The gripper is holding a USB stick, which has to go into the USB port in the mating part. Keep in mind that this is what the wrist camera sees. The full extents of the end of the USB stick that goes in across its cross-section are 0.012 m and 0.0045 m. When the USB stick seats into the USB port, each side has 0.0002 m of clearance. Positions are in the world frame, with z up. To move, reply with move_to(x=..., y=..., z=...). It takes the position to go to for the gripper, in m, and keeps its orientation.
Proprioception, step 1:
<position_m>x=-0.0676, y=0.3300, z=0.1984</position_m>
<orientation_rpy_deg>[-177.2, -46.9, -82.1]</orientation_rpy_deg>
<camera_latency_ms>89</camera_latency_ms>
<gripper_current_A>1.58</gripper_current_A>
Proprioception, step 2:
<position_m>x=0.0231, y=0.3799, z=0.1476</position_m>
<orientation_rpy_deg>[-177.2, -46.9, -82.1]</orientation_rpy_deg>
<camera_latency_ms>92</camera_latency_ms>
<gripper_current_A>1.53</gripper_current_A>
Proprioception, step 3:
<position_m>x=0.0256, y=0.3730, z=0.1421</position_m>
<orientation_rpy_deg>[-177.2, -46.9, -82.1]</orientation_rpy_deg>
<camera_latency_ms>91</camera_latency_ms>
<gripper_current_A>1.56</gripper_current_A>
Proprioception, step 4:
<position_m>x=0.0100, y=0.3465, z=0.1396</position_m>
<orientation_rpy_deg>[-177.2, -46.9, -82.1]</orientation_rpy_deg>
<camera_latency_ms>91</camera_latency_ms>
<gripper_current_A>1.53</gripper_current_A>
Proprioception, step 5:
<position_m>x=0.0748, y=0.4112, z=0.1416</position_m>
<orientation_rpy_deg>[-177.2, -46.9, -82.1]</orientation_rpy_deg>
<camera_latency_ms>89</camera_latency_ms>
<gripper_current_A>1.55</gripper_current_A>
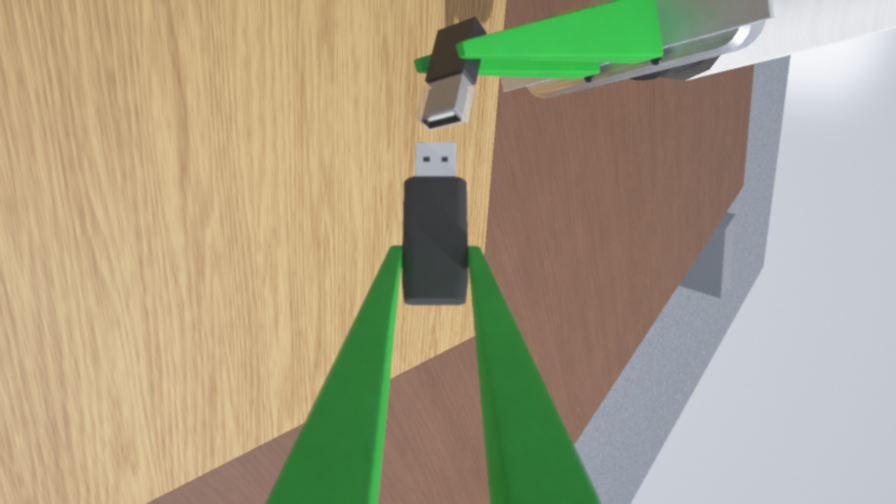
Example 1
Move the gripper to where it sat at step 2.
move_to(x=0.0231, y=0.3799, z=0.1476)
